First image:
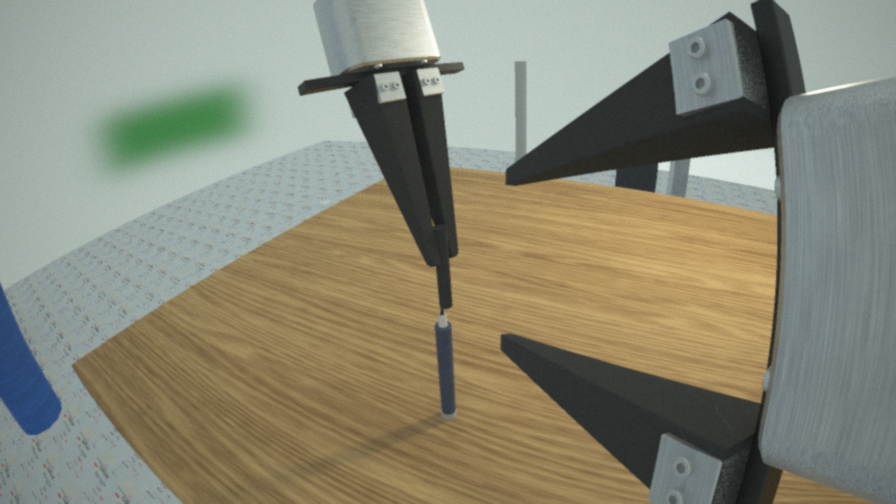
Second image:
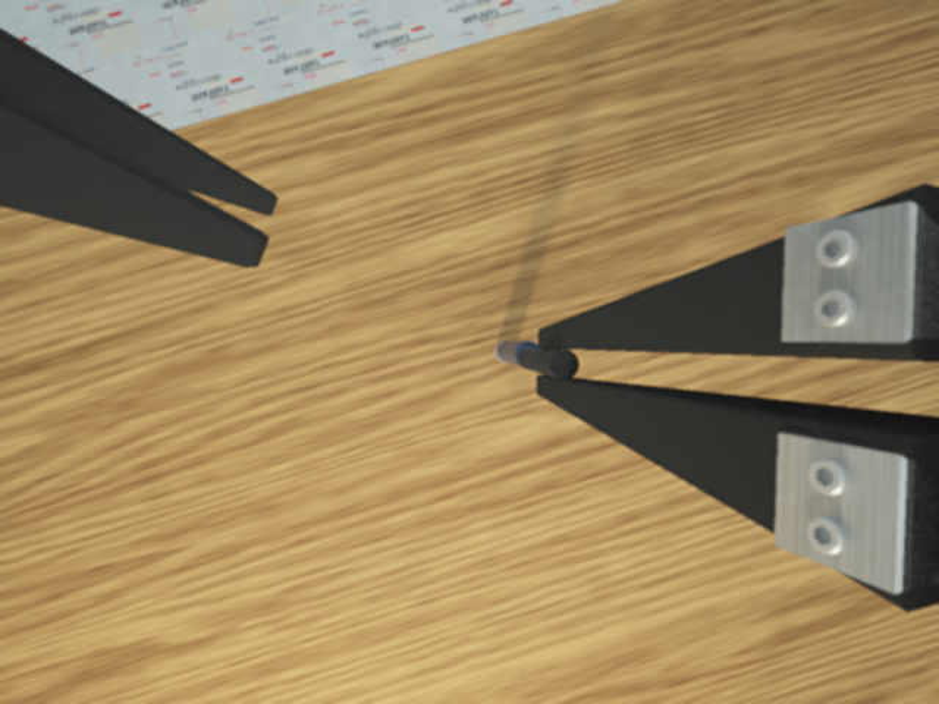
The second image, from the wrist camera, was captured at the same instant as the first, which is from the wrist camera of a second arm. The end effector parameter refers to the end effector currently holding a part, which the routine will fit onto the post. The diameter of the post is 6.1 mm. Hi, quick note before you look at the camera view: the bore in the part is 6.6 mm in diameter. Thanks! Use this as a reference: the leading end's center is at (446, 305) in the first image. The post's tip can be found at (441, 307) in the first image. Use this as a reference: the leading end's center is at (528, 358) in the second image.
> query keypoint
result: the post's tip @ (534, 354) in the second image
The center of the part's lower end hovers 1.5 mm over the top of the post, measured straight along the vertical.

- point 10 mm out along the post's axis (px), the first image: (441, 294)
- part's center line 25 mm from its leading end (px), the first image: (443, 273)
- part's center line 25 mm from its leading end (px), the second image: (541, 360)
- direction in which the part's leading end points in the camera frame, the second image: [-0.08, -0.02, 1.00]
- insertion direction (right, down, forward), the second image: [-0.04, -0.01, 1.00]
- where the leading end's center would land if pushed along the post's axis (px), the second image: (527, 358)
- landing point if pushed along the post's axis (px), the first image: (446, 307)

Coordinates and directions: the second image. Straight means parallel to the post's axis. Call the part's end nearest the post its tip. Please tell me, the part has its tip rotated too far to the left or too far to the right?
Too far to the left.

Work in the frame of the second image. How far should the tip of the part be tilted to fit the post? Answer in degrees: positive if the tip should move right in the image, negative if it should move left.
+2°

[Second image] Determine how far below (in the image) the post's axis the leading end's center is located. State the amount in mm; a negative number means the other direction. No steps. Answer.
1.5

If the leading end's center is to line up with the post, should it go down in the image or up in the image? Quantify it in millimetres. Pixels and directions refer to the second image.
1.5 mm up
